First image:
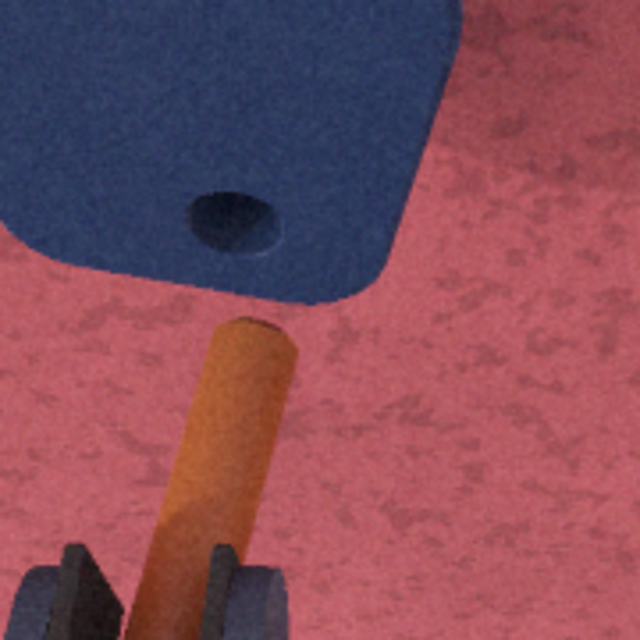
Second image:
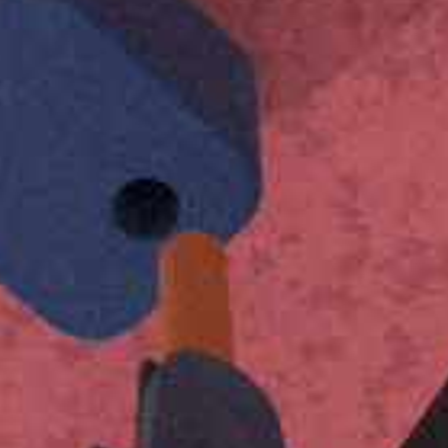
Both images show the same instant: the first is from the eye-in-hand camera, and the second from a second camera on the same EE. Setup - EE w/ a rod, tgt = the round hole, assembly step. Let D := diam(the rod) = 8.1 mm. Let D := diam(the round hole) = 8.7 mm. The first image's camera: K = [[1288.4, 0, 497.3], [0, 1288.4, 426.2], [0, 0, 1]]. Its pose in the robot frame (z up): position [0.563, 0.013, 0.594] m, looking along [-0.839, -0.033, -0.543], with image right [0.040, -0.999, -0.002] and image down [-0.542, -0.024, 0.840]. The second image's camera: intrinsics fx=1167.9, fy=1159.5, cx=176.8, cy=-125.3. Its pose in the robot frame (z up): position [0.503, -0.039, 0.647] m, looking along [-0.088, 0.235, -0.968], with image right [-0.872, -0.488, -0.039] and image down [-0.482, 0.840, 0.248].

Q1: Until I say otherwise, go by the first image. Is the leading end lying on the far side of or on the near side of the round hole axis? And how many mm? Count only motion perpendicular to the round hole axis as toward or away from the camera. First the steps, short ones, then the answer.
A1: The first image: leading end at [258, 332], round hole at [234, 226]
The second image: leading end at [192, 249], round hole at [147, 209]
Let g be the gap along the axis, d the offset away from the first image's camera, and s the offset to the right in the first image
s ≈ 3.5 mm
In the first image it looks 9.2 mm out along the axis: 0.76 g + 0.65 d - 0.01 s = 9.2
In the second image it looks 6.0 mm across the axis (right is positive): 0.82 d + 0.57 s = 6.0
Solving: g = 8.0 mm, d = 4.9 mm
So: 4.9 mm to the far side

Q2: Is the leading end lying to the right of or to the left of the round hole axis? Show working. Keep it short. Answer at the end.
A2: Leading end at [258, 332], round hole at [234, 226]
Gap along the axis ≈ 8.1 mm
Pushed straight in, it lands at [267, 265]
Its miss has a component of 38.1 px right
Scale that way ≈ 10.8 px/mm
Offset = 38.1 / 10.8 = 3.5 mm
So: right

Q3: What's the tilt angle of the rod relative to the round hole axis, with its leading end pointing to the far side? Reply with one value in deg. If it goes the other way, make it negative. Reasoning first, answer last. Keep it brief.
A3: If it were straight, the rod would be seen about 54° from end-on
It's seen about 65° from end-on
Its tail end leans 65 - 54 = 11° to the far side, so its leading end points to the near side
So: -11

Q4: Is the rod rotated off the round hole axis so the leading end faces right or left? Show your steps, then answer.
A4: Leading end at [258, 332]
20 mm back along its center line: [203, 533]
If it were straight, that would be at [234, 521]
The difference has a component of 29.3 px left
At about 11.91 px/mm, that's 29.3 / 11.91 = 2.5 mm
Its tail end leans asin(2.5 / 20) = 7° that way, so its leading end points right
So: right

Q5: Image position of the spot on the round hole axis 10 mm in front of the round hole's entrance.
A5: [221, 311]

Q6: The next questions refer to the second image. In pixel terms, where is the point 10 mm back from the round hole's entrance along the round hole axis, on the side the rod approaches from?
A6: [141, 253]

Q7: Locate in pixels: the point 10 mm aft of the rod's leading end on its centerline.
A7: [195, 314]

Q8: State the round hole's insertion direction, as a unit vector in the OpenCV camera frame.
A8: [0.04, -0.25, 0.97]

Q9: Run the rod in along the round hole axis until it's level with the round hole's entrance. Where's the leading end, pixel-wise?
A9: [194, 214]
